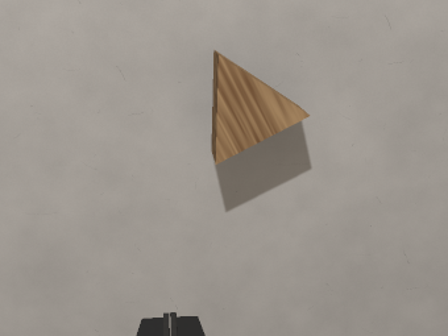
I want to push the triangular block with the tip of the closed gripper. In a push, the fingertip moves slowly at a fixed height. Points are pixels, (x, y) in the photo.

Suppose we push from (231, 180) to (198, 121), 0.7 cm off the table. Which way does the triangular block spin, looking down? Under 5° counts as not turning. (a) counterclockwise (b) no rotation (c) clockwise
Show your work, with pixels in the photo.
In the photo, it goes mostly up.
The center of mass is at (244, 107).
The push's line passes left of the center of mass.
Pushing up, left of the center of mass, turns it clockwise.
Answer: c
